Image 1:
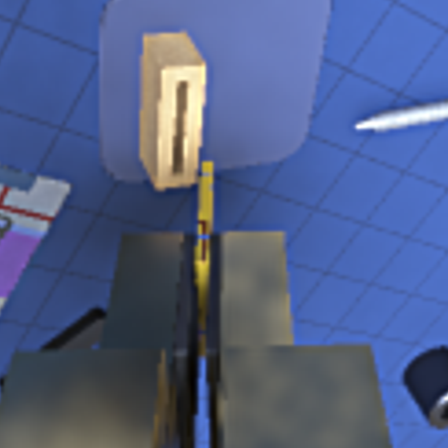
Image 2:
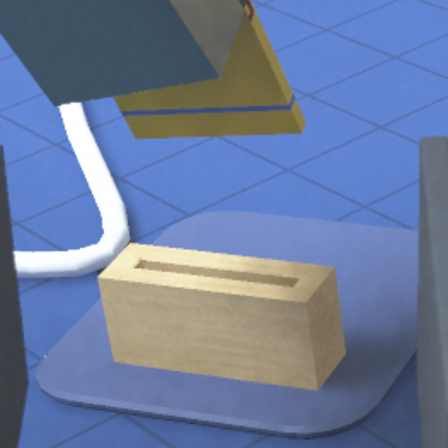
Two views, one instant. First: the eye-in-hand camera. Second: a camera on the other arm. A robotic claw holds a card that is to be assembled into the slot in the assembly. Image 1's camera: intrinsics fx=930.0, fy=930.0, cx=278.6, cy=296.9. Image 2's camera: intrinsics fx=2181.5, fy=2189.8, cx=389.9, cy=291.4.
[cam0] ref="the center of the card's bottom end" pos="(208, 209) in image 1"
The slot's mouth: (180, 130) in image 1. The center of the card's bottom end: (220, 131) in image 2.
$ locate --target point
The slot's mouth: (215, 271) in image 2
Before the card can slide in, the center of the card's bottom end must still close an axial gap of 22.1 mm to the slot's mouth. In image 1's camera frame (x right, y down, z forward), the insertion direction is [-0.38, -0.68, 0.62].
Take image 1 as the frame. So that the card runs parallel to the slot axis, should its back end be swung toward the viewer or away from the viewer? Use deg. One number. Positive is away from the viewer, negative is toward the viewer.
13
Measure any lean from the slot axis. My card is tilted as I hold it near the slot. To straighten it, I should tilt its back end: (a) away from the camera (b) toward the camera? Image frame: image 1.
a
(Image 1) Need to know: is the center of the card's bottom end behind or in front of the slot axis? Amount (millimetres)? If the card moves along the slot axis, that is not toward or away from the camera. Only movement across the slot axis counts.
Behind, 4 mm
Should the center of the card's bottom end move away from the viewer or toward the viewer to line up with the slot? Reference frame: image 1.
Toward
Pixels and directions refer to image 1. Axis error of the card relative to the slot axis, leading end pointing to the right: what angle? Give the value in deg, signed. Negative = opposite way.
17
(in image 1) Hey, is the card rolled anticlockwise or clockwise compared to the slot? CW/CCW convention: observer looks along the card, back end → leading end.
Anticlockwise
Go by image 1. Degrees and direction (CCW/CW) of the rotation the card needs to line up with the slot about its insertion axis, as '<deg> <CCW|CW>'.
5 CW
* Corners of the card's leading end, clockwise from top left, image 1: (201, 160), (212, 160), (213, 254), (204, 254)
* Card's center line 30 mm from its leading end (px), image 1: (204, 305)
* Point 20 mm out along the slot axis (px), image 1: (210, 185)
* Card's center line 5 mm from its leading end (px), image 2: (207, 105)
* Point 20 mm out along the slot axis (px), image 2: (193, 140)
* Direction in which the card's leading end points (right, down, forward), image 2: [0.28, 0.63, 0.72]
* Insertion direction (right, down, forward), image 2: [0.10, 0.86, 0.50]
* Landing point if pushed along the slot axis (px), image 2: (243, 279)
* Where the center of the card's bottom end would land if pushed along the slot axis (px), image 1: (175, 147)
